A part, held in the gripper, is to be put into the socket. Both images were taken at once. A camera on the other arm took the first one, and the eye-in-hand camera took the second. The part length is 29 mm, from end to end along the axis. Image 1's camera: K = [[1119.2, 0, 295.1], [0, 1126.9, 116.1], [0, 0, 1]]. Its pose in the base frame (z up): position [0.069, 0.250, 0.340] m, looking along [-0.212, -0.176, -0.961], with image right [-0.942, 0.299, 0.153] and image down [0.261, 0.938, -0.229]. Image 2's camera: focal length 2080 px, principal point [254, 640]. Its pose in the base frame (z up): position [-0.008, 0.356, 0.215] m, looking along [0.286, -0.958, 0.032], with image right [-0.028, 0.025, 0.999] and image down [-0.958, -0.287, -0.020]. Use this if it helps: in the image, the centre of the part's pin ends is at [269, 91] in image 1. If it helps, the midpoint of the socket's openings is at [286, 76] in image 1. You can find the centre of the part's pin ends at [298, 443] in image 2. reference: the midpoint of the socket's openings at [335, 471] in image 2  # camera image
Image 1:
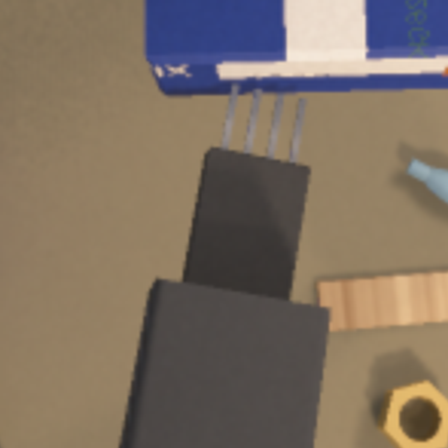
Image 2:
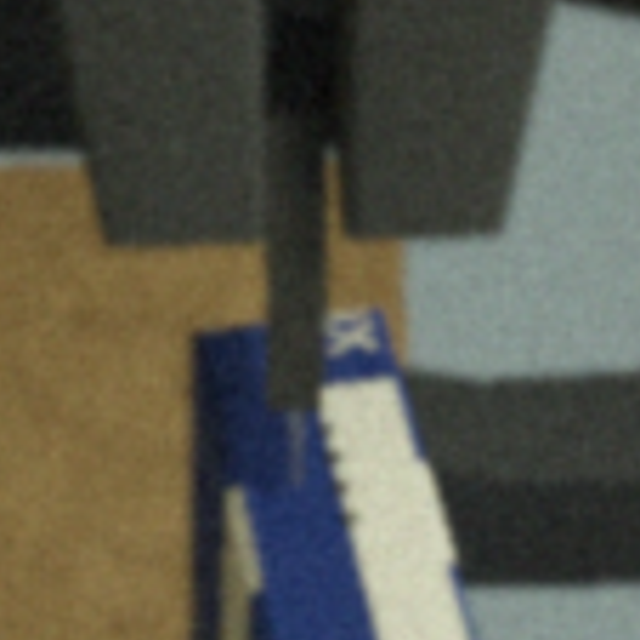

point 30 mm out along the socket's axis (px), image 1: [294, 363]
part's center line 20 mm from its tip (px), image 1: [238, 274]
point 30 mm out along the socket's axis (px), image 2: [369, 142]
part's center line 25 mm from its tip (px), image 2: [297, 123]
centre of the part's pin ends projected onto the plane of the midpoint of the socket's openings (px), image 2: [298, 453]
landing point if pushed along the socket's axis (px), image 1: [269, 83]

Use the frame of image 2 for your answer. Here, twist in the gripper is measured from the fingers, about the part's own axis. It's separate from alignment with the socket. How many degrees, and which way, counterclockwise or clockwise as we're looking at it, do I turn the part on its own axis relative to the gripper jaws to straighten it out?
4 degrees counterclockwise

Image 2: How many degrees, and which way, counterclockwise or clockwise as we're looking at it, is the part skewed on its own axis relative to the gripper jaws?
4 degrees clockwise

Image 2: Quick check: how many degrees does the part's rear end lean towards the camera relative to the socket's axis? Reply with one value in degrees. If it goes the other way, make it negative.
-10

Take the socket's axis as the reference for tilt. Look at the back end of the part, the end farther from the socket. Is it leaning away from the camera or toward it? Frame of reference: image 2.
Away

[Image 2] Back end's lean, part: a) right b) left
b

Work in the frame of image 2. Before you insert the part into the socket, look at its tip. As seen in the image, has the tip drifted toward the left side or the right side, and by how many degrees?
The right side, 4 degrees

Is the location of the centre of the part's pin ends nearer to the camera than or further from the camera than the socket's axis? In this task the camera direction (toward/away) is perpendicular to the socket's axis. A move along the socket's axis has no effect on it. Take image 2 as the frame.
further

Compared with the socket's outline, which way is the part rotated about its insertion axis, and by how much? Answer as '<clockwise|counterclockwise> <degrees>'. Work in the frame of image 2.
clockwise 14

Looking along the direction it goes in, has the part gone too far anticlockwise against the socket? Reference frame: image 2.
No

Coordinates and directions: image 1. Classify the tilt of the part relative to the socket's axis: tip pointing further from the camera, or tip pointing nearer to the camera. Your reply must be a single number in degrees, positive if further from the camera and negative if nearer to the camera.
-1
